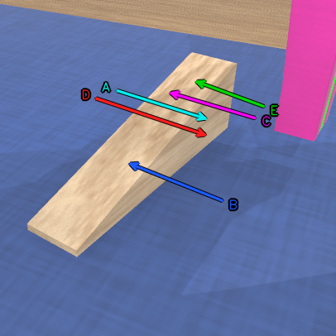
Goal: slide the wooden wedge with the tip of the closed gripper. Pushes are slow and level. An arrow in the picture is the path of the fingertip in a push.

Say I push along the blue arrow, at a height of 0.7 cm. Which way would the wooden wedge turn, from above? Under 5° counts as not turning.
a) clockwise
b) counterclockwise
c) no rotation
a
